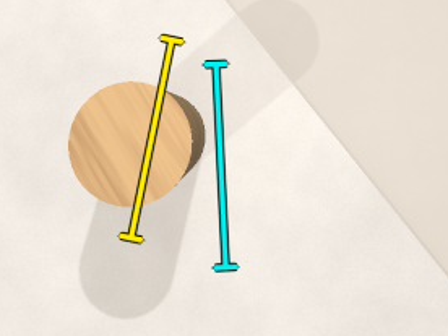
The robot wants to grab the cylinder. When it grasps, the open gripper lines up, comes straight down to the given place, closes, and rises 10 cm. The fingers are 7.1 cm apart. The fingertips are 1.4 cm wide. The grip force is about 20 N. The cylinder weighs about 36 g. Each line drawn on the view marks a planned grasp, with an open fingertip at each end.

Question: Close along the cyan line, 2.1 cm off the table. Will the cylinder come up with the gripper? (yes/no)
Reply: no
